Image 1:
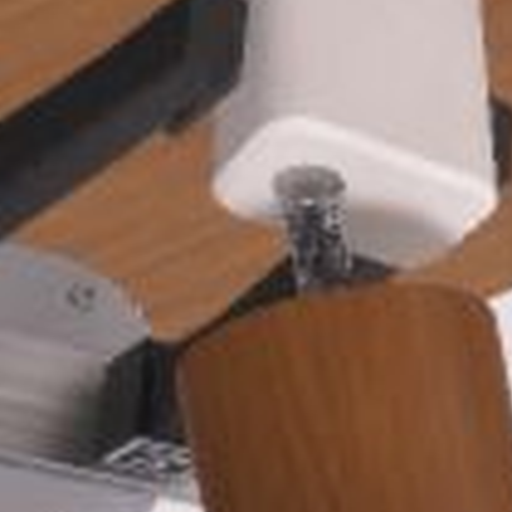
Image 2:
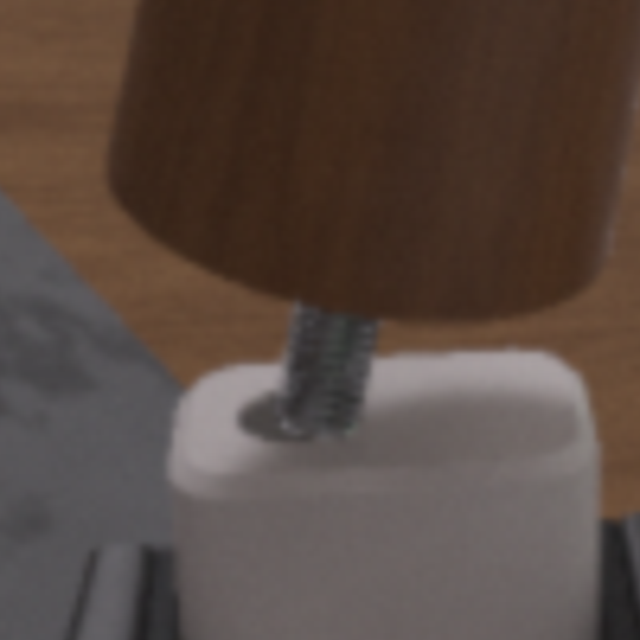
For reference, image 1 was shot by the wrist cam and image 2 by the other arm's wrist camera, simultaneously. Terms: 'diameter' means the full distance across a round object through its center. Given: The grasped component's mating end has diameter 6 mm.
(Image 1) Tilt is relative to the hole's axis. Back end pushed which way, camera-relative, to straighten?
Toward the camera.

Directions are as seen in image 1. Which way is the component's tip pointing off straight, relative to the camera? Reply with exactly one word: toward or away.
toward

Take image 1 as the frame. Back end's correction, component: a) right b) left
b

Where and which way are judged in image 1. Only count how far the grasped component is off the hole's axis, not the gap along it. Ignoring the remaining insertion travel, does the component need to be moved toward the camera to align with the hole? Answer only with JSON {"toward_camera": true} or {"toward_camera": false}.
{"toward_camera": true}
